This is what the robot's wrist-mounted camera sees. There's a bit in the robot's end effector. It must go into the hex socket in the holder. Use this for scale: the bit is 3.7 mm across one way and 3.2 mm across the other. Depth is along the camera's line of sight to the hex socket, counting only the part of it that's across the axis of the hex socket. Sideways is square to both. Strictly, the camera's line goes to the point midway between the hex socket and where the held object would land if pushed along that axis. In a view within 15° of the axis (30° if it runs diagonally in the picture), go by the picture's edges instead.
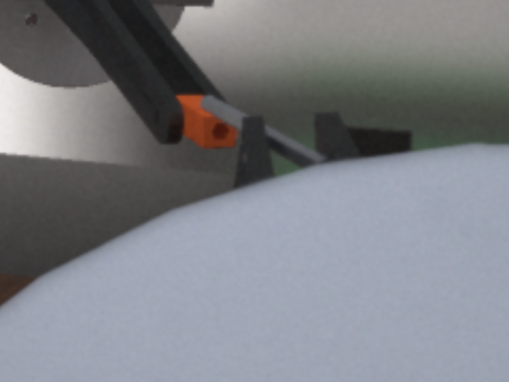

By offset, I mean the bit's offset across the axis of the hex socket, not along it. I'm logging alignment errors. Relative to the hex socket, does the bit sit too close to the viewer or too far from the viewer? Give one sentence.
It sits too close to the viewer.
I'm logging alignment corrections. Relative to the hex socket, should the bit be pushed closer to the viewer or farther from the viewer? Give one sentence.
It should be pushed farther from the viewer.
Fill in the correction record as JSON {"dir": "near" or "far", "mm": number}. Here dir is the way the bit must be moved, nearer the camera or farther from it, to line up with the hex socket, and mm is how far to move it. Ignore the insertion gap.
{"dir": "far", "mm": 9.2}
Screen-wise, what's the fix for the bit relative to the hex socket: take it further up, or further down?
Take it further down on the screen.
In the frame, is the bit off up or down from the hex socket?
up
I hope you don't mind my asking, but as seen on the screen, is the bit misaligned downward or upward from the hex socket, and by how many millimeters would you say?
Upward, 4.1 mm
